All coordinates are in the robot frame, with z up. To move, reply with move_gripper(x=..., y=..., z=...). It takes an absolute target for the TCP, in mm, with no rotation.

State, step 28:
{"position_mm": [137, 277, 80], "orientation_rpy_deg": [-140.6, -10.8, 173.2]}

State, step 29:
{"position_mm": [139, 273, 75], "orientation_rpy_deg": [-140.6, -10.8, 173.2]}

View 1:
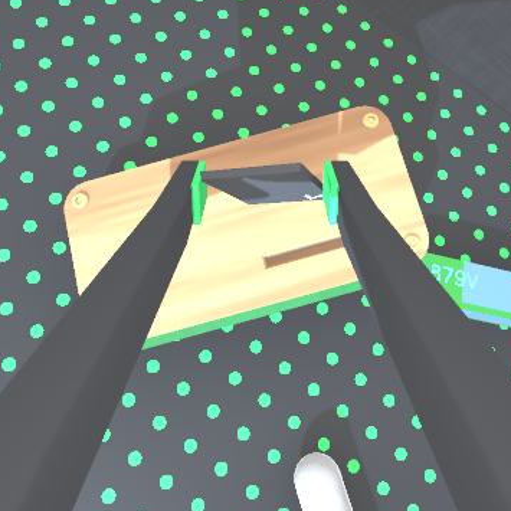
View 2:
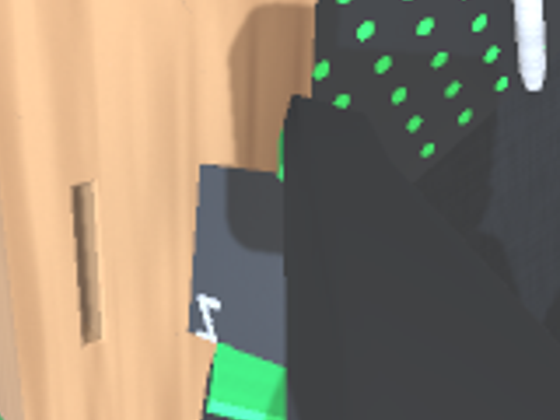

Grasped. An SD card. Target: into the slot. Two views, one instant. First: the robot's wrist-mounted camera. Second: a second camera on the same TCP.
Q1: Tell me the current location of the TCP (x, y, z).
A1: [139, 273, 75]
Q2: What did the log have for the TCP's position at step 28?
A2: [137, 277, 80]
